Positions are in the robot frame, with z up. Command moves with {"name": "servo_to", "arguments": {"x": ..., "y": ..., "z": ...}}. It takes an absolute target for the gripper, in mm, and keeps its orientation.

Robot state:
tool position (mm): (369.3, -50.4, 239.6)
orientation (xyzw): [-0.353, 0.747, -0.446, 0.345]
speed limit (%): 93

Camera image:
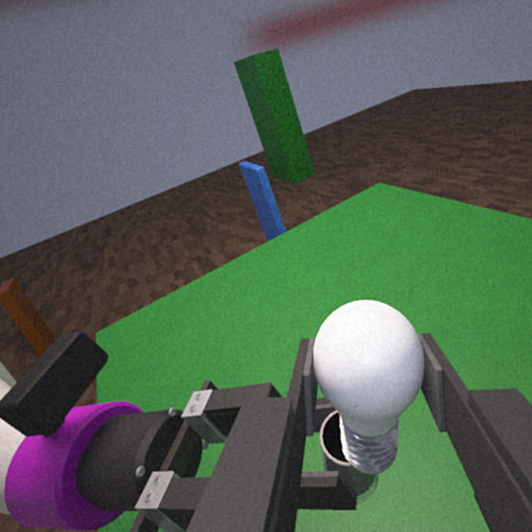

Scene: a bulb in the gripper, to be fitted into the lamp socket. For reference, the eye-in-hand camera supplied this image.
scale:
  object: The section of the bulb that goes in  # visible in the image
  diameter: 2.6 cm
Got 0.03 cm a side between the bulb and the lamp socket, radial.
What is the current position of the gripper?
(369.3, -50.4, 239.6)
